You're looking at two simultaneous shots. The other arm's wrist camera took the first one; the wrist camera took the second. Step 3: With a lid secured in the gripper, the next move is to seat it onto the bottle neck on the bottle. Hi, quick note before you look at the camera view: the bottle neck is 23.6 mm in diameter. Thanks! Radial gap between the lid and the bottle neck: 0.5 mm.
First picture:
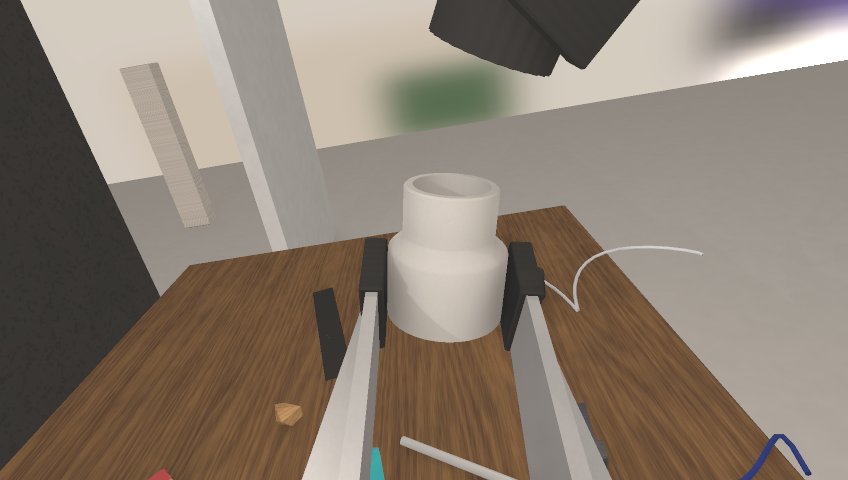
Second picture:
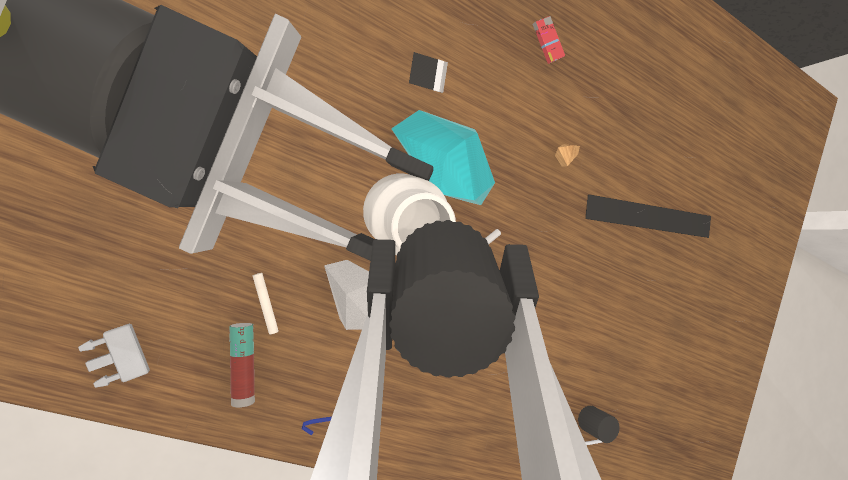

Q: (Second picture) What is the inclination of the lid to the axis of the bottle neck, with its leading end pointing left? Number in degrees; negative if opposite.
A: -16
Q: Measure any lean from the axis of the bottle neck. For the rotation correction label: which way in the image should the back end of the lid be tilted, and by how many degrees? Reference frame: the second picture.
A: Right, 16°
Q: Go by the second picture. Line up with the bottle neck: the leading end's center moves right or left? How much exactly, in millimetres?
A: 3 mm right
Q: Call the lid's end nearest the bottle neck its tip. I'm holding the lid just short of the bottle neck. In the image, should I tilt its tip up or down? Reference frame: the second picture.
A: Down
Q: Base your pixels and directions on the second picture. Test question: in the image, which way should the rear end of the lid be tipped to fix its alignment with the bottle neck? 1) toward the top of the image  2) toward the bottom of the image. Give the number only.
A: 1
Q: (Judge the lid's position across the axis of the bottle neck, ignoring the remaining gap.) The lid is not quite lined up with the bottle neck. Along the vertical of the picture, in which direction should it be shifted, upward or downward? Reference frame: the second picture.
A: Upward
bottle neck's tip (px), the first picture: (451, 184)
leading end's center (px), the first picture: (490, 50)
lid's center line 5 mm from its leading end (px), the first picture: (499, 26)
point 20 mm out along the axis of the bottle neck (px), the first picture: (457, 99)
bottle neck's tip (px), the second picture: (424, 226)
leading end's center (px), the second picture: (444, 266)
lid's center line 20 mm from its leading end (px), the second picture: (449, 301)
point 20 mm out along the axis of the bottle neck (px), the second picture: (443, 238)
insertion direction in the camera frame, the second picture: [-0.29, -0.22, 0.93]
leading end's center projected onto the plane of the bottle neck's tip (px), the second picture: (415, 242)
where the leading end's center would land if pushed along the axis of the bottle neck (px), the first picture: (478, 186)
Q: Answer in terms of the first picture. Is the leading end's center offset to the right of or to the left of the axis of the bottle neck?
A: right
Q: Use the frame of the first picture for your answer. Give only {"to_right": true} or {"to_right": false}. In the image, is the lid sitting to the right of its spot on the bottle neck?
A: {"to_right": true}
